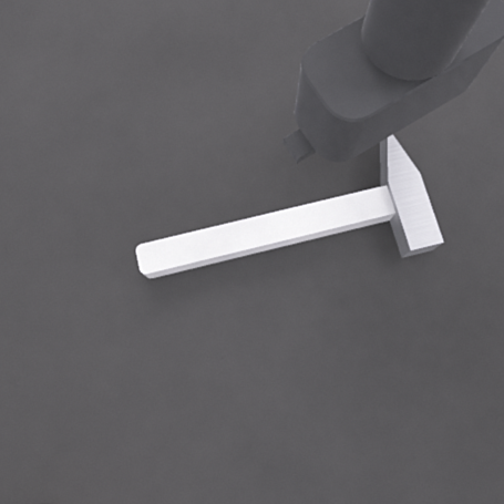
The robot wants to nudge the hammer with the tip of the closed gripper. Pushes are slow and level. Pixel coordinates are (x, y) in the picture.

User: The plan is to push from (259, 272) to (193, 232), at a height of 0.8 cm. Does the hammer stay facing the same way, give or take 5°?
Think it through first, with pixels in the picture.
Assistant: In the picture, it goes mostly left.
The center of mass is at (389, 205).
The push's line passes below the center of mass.
Pushing left, below the center of mass, turns it clockwise.
Answer: No.
